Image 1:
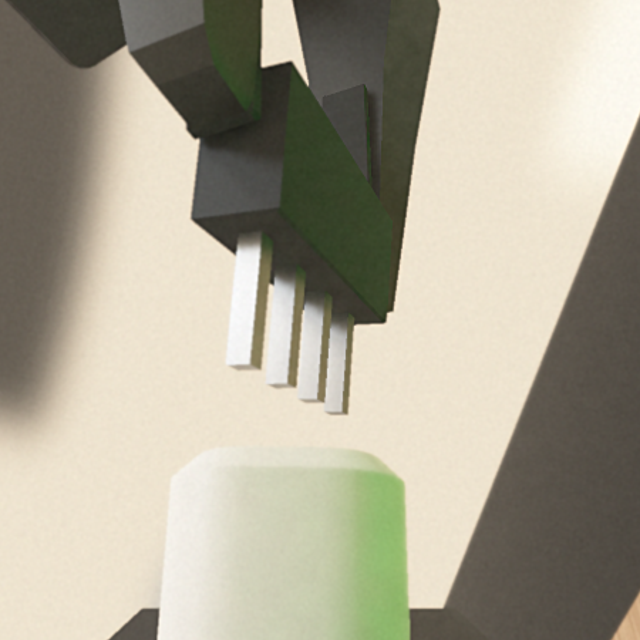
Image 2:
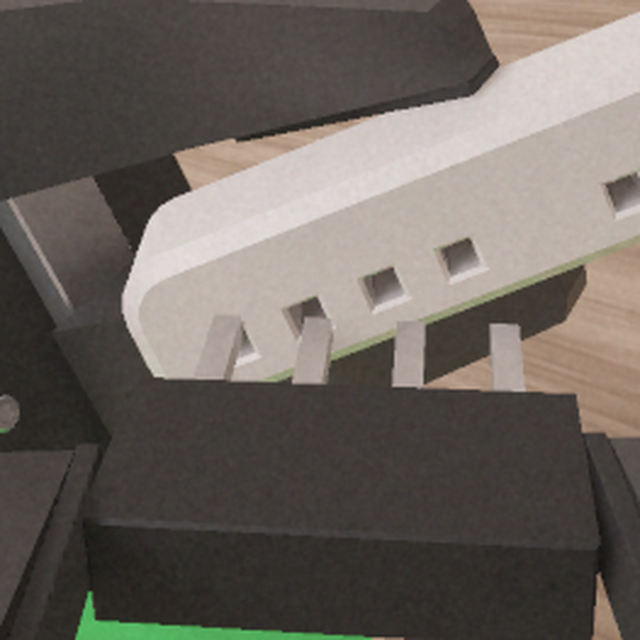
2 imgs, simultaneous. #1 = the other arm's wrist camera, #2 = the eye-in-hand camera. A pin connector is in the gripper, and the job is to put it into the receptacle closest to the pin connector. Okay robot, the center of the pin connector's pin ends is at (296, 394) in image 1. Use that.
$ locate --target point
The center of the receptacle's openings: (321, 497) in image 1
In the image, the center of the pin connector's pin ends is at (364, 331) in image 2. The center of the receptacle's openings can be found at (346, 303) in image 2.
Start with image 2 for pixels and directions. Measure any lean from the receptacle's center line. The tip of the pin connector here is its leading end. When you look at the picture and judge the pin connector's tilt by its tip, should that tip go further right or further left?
The tip should go further left.
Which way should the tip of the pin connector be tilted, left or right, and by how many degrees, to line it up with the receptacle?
Left, 6.7 degrees
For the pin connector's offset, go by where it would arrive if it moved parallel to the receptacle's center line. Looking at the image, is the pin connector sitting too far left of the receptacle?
No
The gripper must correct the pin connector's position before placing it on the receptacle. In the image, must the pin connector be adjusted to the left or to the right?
To the left
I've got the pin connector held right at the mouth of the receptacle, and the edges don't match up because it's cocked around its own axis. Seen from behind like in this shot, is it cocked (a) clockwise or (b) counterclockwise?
a
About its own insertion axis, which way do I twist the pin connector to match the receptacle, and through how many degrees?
Counterclockwise, through 21.4 degrees.
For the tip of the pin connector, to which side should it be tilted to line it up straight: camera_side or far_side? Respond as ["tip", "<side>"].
["tip", "far_side"]
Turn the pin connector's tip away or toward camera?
away
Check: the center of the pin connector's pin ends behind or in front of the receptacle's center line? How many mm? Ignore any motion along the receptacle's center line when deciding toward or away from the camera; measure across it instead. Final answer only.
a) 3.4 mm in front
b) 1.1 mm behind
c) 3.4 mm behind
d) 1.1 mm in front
a
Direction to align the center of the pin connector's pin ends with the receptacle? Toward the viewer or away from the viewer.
Away
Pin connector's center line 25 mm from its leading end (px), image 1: (314, 179)
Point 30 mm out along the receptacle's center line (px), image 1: (324, 231)
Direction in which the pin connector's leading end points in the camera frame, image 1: [-0.08, 0.98, -0.18]
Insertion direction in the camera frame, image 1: [-0.02, 0.95, -0.32]
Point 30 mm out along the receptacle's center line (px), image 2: (357, 506)
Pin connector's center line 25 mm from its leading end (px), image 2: (339, 558)
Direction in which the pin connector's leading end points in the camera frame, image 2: [0.09, -0.37, 0.93]
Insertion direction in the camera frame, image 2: [-0.02, -0.26, 0.97]
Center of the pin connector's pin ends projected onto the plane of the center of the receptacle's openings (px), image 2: (359, 270)
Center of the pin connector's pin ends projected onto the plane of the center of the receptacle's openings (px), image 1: (294, 501)
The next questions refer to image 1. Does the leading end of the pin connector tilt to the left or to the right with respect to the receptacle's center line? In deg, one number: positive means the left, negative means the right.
3.3
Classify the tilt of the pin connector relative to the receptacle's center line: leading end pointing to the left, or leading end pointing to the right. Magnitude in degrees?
Left, 3.3 deg
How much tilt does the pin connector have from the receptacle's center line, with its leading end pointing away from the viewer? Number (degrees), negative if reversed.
8.4
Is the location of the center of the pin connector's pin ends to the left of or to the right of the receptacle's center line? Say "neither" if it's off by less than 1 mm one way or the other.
Left
